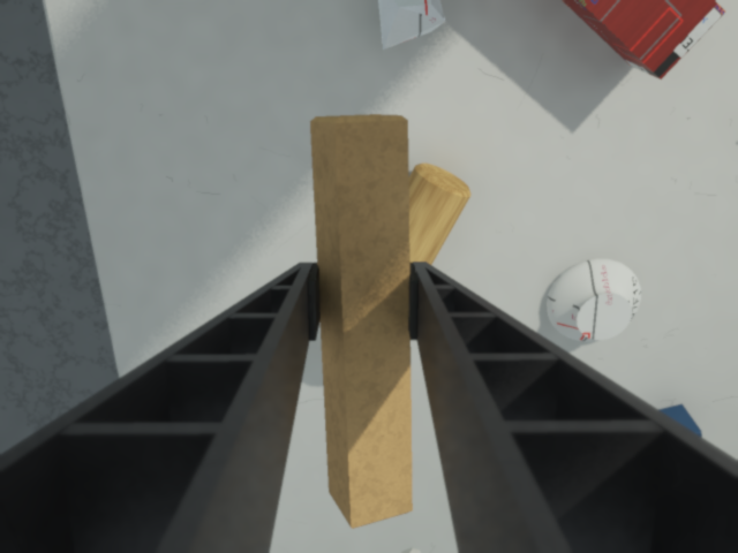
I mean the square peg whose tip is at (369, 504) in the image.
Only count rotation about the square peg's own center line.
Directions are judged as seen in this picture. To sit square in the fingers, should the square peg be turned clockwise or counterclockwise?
clockwise
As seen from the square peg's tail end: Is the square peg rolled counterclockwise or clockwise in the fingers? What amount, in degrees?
counterclockwise, 22°
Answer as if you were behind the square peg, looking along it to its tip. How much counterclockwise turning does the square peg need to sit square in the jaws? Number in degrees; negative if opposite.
-22
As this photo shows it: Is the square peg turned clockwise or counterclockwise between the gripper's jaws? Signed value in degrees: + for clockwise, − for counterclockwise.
-22
